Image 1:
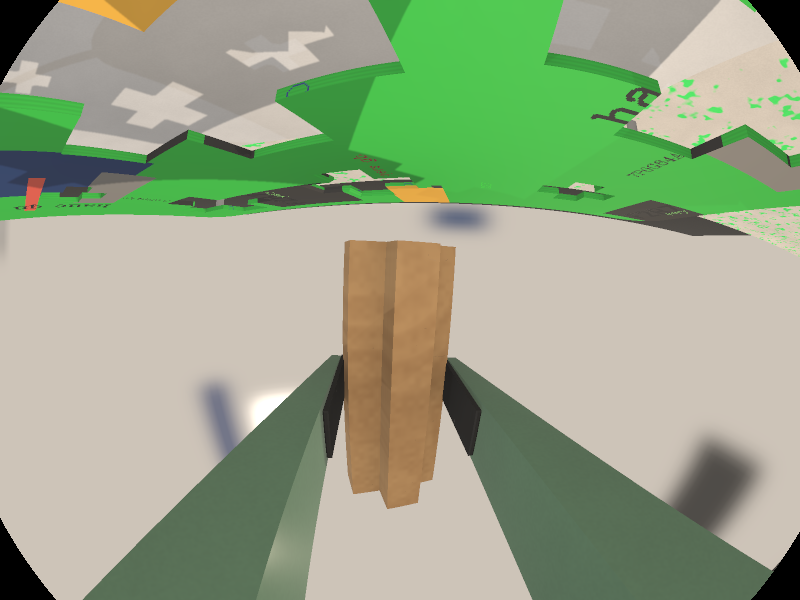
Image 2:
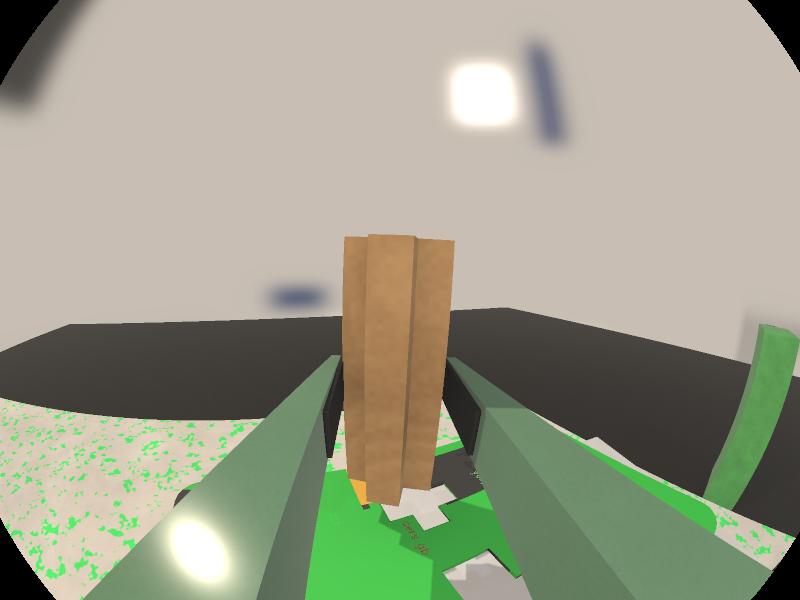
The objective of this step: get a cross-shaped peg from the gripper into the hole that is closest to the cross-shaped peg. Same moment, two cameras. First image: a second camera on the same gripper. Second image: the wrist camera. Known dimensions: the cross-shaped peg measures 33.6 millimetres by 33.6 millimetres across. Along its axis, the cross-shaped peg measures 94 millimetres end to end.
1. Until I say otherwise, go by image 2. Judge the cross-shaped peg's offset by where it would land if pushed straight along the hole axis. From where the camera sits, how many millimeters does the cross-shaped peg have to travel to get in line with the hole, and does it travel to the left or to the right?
13.0 mm, to the right
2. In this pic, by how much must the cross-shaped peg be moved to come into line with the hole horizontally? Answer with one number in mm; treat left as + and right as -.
-13.0 mm
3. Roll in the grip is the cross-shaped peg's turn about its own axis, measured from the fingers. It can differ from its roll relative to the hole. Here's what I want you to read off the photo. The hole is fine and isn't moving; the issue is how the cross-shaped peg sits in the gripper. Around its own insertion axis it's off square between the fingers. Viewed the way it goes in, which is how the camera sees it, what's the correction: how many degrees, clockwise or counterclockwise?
13.7 degrees counterclockwise
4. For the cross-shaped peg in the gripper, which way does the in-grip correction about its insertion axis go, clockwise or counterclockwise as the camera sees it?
counterclockwise
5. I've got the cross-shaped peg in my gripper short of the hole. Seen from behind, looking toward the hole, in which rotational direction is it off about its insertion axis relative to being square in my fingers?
Clockwise
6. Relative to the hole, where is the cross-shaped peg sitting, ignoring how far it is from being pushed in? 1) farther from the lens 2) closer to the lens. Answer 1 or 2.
2
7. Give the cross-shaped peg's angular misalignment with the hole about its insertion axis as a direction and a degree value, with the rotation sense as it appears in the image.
clockwise 32.8 deg
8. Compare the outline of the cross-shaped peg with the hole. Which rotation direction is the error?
Clockwise
